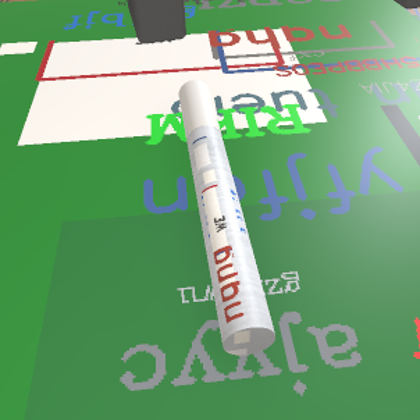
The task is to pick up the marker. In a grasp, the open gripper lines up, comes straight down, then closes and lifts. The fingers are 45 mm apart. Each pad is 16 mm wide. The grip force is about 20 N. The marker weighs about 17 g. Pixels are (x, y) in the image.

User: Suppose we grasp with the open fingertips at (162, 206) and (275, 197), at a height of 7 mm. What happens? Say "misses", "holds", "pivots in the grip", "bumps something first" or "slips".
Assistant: holds
